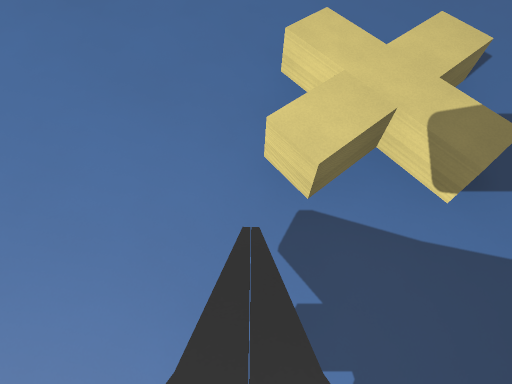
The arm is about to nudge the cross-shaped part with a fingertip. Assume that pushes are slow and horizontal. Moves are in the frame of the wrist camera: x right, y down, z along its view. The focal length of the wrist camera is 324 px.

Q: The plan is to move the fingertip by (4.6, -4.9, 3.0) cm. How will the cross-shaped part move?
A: It slides along with almost no turn.

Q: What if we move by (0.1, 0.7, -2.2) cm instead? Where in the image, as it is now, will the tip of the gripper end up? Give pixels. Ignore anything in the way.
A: (254, 284)
